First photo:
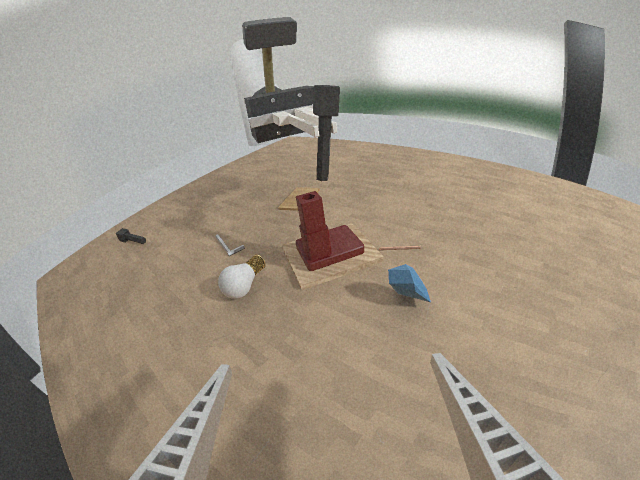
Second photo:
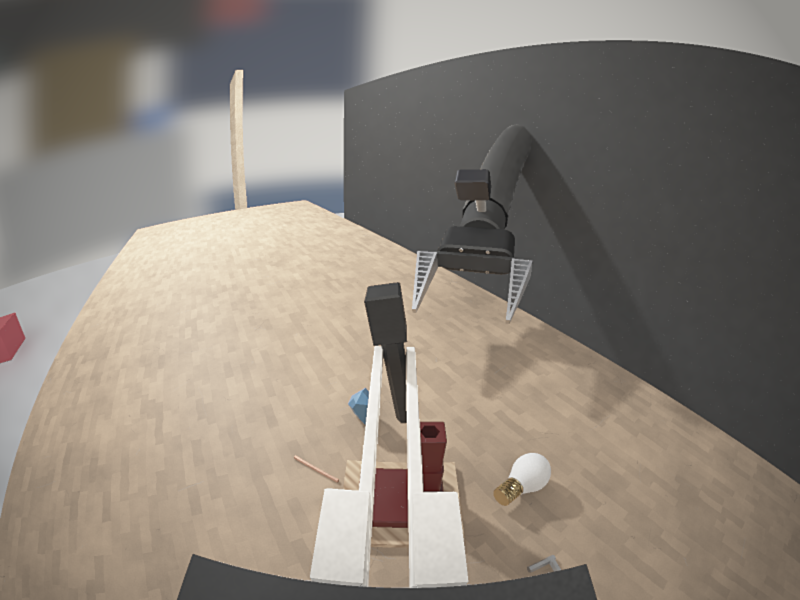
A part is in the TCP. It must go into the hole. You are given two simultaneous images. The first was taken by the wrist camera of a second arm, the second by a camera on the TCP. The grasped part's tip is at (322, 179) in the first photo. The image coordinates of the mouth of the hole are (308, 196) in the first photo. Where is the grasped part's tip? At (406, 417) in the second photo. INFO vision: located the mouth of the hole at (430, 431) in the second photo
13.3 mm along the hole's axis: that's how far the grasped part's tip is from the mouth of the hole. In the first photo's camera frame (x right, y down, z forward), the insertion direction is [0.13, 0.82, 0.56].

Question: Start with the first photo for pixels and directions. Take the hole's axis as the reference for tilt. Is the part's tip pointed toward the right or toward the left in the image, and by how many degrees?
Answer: Toward the left, 9.8°
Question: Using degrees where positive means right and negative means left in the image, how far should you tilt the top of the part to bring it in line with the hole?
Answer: -9.8°
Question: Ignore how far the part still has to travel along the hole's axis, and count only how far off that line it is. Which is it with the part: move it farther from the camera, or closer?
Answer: Move it closer to the camera, 5 mm.
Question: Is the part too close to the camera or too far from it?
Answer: Too far
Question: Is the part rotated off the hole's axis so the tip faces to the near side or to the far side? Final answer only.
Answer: Near side
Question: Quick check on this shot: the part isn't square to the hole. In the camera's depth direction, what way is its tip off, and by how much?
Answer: Toward the camera, 1.6°
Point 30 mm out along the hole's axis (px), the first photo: (303, 166)
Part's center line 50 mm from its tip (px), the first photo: (324, 124)
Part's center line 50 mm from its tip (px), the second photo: (393, 349)
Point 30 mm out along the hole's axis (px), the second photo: (434, 397)
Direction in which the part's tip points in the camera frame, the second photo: [0.14, 0.90, 0.42]
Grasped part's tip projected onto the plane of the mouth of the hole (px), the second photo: (405, 431)
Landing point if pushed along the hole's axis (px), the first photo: (324, 192)
